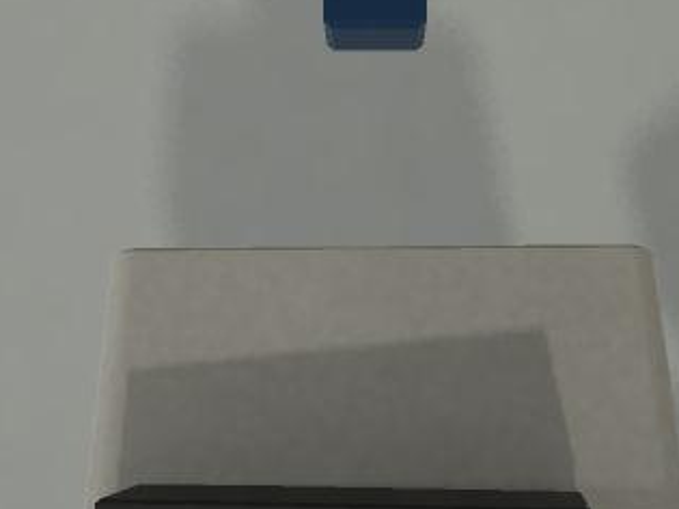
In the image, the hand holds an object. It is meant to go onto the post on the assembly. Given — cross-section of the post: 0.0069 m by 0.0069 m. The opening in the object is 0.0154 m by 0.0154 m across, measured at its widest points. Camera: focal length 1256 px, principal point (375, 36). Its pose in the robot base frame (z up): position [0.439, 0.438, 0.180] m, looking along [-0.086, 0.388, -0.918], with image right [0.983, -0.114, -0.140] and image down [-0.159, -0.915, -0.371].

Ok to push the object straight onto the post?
No. Swing the object's rear end 18 degrees to the far side, pivoting on its leading end. Move the object 3.5 mm to the near side. Then slide it straight on.
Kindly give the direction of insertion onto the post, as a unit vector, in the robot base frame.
[0.13, 0.98, 0.12]
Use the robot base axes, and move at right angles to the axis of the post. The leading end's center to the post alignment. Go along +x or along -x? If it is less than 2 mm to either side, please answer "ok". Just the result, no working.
ok
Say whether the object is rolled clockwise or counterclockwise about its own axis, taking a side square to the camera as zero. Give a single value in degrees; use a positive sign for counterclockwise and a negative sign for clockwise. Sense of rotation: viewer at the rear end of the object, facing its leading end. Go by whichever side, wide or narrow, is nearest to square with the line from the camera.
-1
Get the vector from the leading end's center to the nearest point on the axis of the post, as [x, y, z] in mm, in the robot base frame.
[0.1, -0.4, 3.5]
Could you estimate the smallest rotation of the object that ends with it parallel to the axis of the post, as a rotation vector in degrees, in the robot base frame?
[18, -2, -3]
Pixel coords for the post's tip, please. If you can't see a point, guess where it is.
(375, 40)
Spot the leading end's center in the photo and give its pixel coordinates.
(379, 339)
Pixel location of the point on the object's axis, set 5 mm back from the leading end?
(380, 414)
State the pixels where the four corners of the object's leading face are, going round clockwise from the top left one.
(107, 246), (657, 242), (577, 408), (174, 412)
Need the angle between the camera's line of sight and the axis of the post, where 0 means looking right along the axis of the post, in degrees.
75 degrees
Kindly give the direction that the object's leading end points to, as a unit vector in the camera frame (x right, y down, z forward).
[-0.01, -0.84, 0.55]
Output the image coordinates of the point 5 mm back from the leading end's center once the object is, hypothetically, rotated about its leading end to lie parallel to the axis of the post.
(379, 417)
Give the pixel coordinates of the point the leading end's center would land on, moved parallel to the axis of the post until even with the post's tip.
(379, 53)
